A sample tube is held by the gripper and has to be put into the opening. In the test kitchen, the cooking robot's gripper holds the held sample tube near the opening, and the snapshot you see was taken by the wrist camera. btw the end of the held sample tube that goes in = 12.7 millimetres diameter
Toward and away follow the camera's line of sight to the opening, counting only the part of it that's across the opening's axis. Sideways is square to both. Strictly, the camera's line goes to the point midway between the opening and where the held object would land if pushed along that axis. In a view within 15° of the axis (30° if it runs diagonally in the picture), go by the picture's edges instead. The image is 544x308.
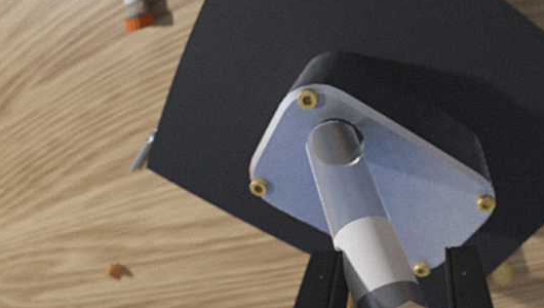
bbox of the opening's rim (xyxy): [312, 119, 363, 165]
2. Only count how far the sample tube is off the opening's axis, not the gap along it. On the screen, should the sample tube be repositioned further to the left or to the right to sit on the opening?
It should be repositioned further to the right.
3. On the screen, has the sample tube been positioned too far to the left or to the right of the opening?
It has been positioned too far to the left.
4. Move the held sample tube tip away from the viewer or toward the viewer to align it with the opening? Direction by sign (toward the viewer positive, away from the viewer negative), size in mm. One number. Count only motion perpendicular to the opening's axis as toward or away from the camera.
-2.9
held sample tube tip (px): [330, 138]
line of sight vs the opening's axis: 29.9°
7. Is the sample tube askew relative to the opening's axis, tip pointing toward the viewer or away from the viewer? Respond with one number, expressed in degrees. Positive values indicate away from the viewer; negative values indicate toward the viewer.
-9.1
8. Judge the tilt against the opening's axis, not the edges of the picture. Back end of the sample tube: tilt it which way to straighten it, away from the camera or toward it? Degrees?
Toward the camera, 9.1°
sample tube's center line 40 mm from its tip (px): [379, 277]
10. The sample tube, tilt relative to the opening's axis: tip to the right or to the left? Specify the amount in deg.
left, 25.5°
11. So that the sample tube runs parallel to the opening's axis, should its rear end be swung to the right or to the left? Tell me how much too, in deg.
left, 25.5°
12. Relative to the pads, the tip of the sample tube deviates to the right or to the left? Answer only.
left
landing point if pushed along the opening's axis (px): [332, 131]
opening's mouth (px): [337, 143]
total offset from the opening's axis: 3.7 mm
